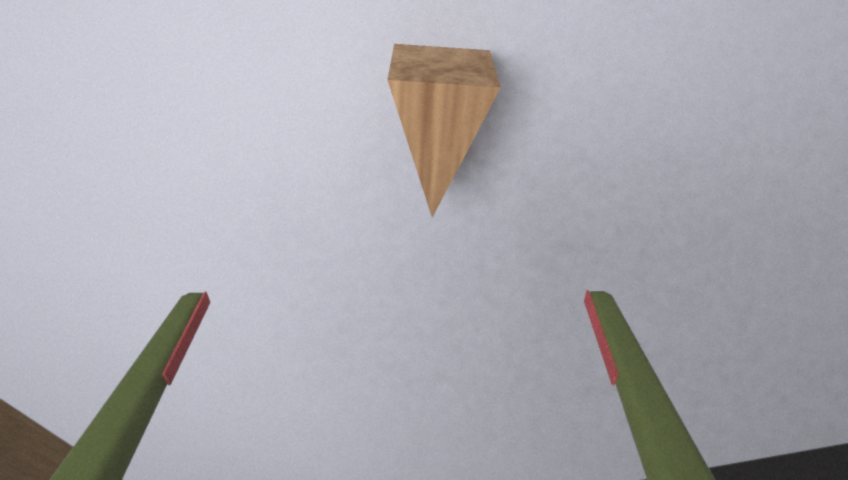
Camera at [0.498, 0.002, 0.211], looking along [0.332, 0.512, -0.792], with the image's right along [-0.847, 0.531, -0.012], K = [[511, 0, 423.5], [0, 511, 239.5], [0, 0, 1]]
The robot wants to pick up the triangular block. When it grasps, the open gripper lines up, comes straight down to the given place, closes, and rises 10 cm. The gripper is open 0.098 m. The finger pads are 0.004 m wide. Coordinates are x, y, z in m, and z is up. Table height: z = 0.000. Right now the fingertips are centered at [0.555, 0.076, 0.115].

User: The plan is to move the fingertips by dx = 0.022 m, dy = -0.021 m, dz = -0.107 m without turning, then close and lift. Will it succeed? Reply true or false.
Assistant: false

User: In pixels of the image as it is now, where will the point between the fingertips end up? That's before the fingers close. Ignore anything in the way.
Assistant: [338, 106]

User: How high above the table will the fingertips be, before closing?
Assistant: 0.008 m

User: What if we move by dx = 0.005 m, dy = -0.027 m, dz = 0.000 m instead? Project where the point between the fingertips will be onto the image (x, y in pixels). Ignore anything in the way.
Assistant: [314, 233]

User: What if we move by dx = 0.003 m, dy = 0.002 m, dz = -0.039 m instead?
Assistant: [397, 220]

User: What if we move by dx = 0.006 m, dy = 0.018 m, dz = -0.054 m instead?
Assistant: [416, 229]

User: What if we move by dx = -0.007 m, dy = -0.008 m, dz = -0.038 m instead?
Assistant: [407, 185]
